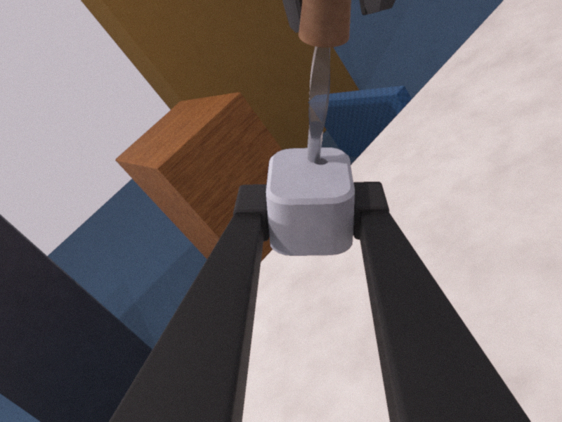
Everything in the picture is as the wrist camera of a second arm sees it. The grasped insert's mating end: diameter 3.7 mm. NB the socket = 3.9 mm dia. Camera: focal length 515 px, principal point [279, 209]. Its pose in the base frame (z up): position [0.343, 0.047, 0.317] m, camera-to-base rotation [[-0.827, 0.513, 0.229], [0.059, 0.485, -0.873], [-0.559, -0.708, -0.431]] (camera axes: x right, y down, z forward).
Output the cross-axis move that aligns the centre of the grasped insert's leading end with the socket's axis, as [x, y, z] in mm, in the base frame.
[-1.6, 1.3, -1.1]
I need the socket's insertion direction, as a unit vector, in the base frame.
[0.51, -0.08, -0.86]
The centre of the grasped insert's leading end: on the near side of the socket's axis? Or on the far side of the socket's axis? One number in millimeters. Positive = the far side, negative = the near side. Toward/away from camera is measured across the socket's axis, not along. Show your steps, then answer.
Tip at [313, 158], socket at [321, 161]
Gap along the axis ≈ 0.5 mm
Pushed straight in, it lands at [313, 159]
Its miss has a component of 1.8 px to the far side
Scale that way ≈ 1.73 px/mm
Offset = 1.8 / 1.73 = 1.0 mm
Answer: 1.0
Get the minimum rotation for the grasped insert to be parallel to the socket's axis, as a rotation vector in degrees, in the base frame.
[9, 4, 5]
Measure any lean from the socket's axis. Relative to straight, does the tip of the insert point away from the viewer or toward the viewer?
away
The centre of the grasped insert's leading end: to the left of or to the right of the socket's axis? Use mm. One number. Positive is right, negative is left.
-2.0
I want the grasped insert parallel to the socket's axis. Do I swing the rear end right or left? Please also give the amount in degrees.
left, 5°
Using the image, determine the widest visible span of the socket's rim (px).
14 px
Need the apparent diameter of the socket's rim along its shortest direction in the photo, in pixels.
7 px
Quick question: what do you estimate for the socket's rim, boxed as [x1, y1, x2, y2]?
[313, 158, 328, 164]
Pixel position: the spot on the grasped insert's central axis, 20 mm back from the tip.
[318, 94]
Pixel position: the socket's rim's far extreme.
[320, 158]
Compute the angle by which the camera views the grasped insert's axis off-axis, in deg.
52°
